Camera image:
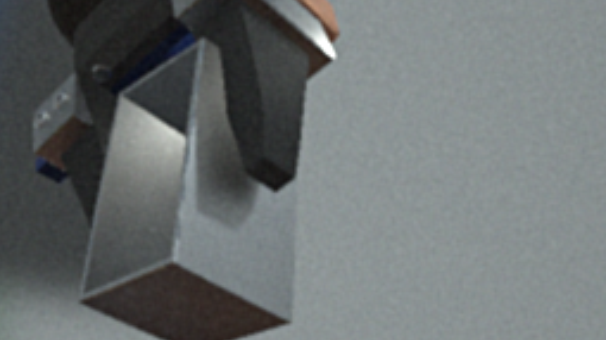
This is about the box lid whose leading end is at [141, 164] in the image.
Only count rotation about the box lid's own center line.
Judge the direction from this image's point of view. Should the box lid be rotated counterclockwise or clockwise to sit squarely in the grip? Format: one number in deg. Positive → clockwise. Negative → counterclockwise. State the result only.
-16
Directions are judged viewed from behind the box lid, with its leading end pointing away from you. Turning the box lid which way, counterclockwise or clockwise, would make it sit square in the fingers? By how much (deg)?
16° clockwise
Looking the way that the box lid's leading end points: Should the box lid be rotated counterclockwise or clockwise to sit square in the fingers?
clockwise
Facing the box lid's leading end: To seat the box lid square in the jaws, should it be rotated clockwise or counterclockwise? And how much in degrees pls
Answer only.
16° counterclockwise
